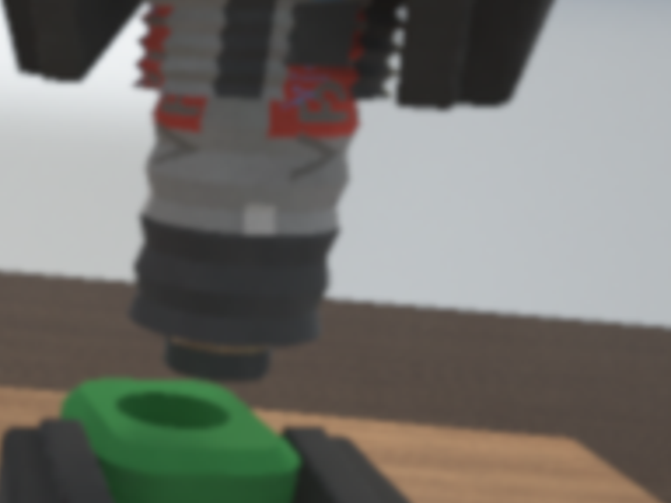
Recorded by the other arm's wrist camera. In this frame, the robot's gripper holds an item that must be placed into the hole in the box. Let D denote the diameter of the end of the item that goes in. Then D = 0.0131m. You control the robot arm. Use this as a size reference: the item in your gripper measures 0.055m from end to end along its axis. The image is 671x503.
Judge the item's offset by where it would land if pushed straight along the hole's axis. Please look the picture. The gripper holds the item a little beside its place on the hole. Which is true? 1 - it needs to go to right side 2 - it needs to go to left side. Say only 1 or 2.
2
